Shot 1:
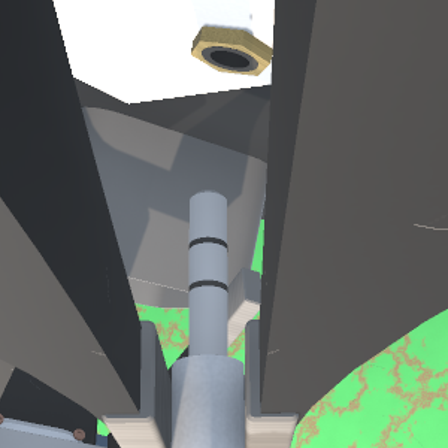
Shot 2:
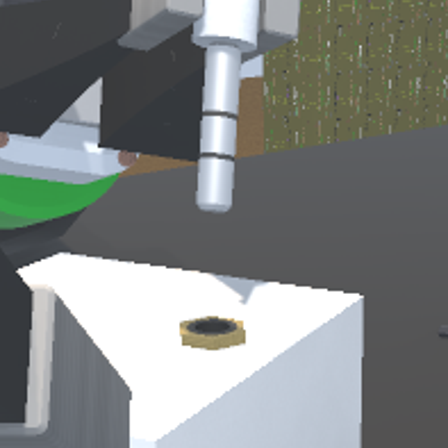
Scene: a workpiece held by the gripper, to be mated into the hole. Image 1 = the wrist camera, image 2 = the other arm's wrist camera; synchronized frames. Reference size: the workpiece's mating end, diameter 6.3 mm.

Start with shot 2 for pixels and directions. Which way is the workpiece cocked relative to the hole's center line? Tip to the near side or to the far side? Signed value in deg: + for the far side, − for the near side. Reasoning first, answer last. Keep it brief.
If it were straight, the workpiece would be seen about 77° from end-on
It's seen about 96° from end-on
Its back end leans 96 - 77 = 19° to the far side, so its tip points to the near side
So: -19

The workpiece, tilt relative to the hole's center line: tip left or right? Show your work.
Tip at [213, 210]
30 mm back along its center line: [224, 44]
If it were straight, that would be at [207, 39]
The difference has a component of 17.1 px right
At about 5.69 px/mm, that's 17.1 / 5.69 = 3.0 mm
Its back end leans asin(3.0 / 30) = 6° that way, so its tip points left
So: Left
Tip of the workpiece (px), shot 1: [208, 196]
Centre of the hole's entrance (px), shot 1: [229, 59]
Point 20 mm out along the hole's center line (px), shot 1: [206, 179]
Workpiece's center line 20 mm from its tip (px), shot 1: [208, 307]
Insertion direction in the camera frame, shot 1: [0.19, -0.98, -0.07]
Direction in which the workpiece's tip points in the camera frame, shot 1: [-0.01, -0.97, 0.22]
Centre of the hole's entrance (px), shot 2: [212, 326]
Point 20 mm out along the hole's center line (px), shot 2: [208, 223]
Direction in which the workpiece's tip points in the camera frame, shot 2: [-0.08, 0.99, 0.08]
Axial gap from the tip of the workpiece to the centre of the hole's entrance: 22.5 mm
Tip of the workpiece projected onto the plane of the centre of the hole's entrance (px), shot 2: [217, 327]
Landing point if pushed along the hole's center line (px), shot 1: [234, 62]
